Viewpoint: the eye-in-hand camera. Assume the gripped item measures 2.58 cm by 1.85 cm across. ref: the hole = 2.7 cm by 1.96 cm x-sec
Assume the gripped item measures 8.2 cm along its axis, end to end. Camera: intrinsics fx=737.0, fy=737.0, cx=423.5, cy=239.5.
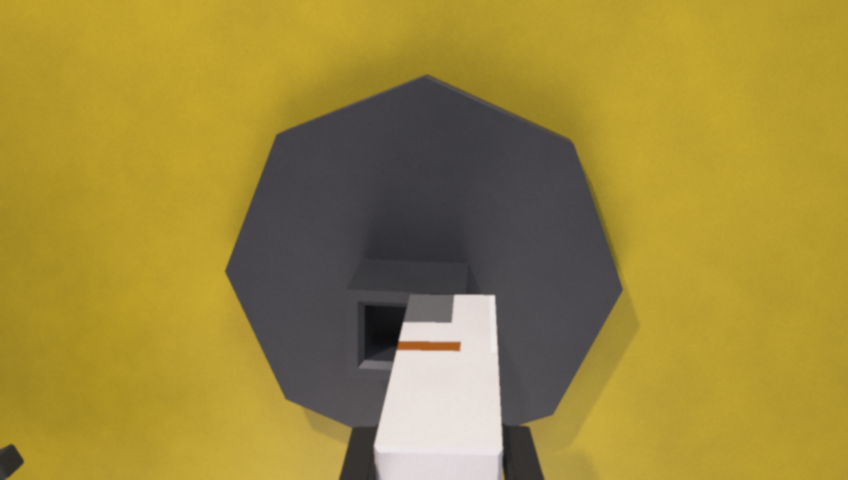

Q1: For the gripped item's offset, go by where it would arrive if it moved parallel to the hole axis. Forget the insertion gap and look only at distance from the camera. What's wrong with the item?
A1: Too close to the camera.

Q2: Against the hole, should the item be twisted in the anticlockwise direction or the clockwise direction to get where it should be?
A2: clockwise

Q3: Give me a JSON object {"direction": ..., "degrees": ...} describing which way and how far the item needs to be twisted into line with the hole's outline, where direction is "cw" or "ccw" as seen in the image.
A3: {"direction": "cw", "degrees": 2.2}

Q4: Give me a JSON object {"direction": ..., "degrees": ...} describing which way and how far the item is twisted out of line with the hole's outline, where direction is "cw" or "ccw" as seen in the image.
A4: {"direction": "ccw", "degrees": 2.2}

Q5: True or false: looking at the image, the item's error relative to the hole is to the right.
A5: True

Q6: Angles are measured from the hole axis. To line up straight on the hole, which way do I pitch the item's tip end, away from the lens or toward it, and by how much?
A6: Away from the lens, 1.9°
